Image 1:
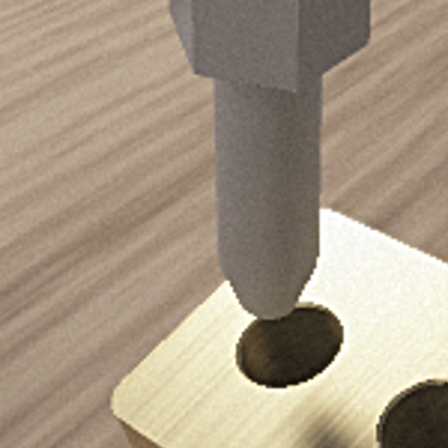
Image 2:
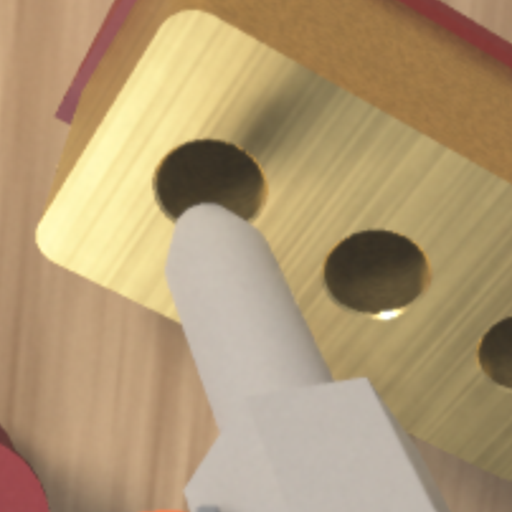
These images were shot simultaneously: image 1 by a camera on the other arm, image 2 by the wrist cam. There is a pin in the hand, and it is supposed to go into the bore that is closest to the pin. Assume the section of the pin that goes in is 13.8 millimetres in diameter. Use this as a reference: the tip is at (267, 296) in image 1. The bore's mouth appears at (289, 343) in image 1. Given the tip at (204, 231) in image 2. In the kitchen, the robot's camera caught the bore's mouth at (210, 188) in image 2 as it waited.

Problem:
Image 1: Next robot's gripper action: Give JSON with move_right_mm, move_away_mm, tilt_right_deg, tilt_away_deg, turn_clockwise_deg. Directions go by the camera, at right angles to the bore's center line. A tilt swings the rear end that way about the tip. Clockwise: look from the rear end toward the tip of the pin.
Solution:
{"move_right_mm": 0.1, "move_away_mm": 0.2, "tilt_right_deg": -16, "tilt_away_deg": 7, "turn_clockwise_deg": 0}
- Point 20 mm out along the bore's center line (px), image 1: (245, 244)
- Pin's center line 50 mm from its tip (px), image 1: (267, 14)
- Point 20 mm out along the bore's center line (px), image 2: (197, 275)
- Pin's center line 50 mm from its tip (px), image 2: (308, 482)
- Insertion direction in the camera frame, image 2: [0.02, -0.59, 0.81]
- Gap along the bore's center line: 10.0 mm
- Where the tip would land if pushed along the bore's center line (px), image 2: (210, 189)
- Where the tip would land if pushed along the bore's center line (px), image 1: (289, 344)
